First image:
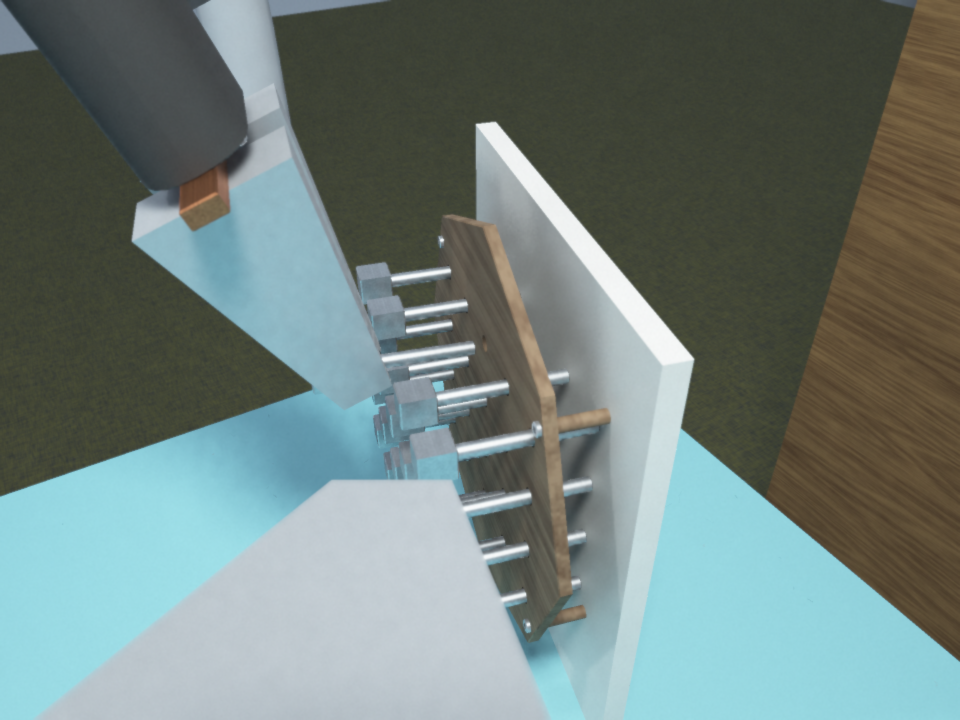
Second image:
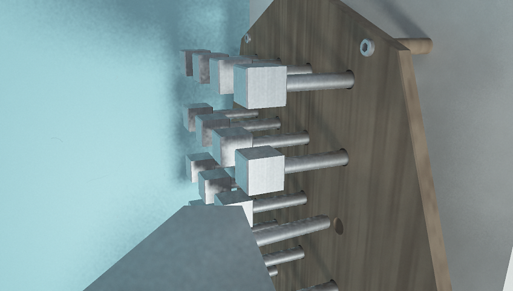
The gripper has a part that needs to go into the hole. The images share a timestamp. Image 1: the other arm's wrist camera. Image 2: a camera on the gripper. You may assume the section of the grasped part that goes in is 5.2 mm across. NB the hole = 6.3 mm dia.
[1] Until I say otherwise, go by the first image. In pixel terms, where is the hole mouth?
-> (484, 343)
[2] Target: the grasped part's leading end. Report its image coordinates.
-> (474, 347)
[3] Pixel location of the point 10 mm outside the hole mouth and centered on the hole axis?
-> (457, 347)
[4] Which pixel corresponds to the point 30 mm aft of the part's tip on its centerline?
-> (393, 359)
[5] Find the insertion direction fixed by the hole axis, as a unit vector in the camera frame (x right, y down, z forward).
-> [0.96, -0.17, 0.21]
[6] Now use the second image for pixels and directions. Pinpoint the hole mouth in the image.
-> (338, 226)
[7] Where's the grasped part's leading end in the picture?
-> (326, 220)
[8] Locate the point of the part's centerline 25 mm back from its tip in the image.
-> (264, 236)
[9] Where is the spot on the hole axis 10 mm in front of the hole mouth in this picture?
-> (314, 231)
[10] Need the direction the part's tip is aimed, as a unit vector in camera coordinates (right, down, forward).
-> [0.91, -0.15, 0.39]
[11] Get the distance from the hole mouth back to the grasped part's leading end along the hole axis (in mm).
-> 3.5 mm
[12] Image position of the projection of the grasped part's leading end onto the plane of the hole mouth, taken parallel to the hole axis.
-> (335, 218)
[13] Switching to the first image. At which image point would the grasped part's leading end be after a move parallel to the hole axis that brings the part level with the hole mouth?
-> (483, 346)
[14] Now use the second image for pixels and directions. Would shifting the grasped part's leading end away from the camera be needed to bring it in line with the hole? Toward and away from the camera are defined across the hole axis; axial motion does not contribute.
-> No
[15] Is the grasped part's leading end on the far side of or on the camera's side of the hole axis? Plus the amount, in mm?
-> Far side, 1.1 mm
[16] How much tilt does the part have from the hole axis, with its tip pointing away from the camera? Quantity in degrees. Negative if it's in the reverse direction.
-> 1
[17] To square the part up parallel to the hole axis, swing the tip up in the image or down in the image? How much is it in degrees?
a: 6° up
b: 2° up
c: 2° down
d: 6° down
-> c
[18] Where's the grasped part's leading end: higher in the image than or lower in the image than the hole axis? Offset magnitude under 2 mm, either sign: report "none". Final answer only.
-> Higher
